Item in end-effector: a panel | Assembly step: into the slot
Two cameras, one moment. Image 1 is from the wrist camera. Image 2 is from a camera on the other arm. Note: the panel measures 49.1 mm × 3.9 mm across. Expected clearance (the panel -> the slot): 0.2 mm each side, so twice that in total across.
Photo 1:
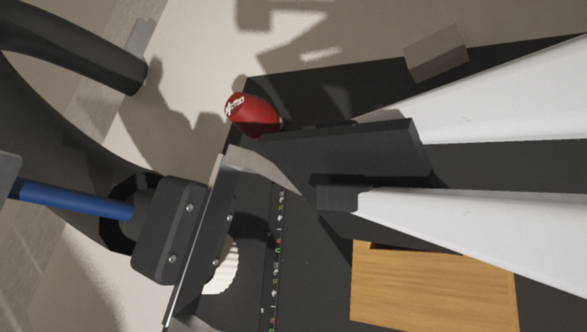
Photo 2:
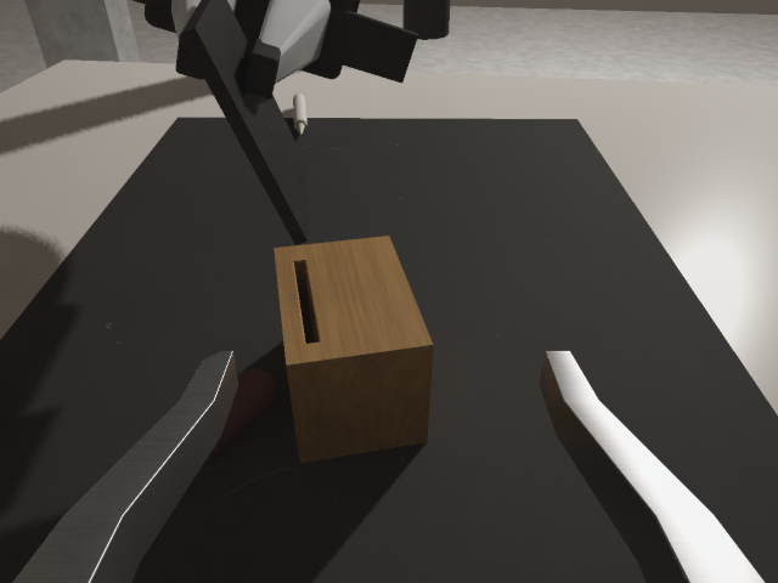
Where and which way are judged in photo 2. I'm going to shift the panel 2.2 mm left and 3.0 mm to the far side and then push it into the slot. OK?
Not yet. That move goes the wrong way. Tilt the panel's rear end 19° right, pivoting on its leading end. Turn it 6° counterclockwise, as seen from its rear end. Move the panel 2.2 mm left and 3.0 mm to the near side. Then push it straight in.
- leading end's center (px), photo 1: (395, 241)
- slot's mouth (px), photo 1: (415, 246)
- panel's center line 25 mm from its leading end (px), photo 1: (372, 208)
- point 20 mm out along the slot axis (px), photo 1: (402, 240)
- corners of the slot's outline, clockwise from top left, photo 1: (369, 240), (472, 243), (472, 253), (368, 248)
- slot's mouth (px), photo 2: (305, 297)
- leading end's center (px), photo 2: (302, 203)
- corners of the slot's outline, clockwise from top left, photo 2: (293, 261), (304, 260), (319, 341), (305, 342)
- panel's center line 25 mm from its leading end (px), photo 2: (268, 137)
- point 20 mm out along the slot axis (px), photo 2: (300, 251)
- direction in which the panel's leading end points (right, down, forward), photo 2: [0.32, 0.72, 0.61]
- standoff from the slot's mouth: 37.1 mm
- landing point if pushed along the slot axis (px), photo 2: (310, 292)
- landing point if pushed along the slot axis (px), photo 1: (422, 251)
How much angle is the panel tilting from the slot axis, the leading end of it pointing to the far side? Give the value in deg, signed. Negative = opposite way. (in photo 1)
-6
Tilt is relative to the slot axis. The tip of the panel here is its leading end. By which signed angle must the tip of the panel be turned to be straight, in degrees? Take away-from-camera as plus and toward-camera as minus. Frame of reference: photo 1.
+6°
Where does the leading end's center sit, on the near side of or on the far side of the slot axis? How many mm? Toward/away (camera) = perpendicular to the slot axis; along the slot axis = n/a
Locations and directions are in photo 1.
3.5 mm to the near side
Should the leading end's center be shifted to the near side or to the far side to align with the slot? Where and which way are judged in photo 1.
far side
